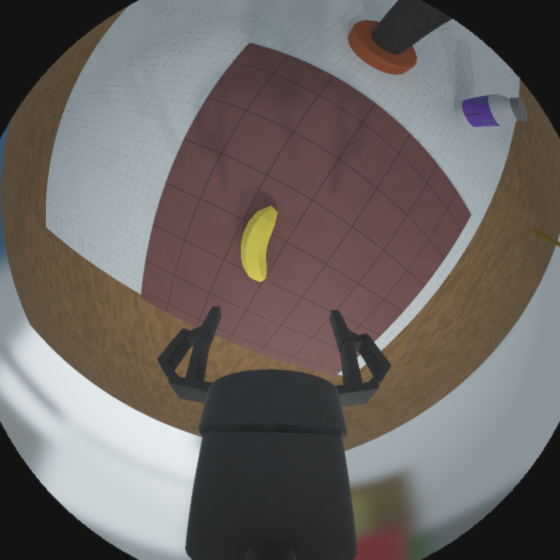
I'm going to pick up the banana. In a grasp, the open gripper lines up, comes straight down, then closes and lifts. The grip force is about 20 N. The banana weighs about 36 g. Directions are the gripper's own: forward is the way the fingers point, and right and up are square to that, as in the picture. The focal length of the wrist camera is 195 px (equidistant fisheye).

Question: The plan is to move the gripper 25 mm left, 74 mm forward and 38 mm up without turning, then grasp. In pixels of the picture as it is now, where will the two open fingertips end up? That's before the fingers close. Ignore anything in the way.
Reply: (213, 245) and (299, 246)

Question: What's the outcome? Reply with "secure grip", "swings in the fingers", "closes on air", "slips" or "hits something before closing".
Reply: secure grip

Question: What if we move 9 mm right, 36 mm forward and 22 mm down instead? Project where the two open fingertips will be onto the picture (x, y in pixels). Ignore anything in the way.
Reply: (238, 307) and (327, 309)

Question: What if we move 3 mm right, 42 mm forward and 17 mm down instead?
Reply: (234, 301) and (322, 303)
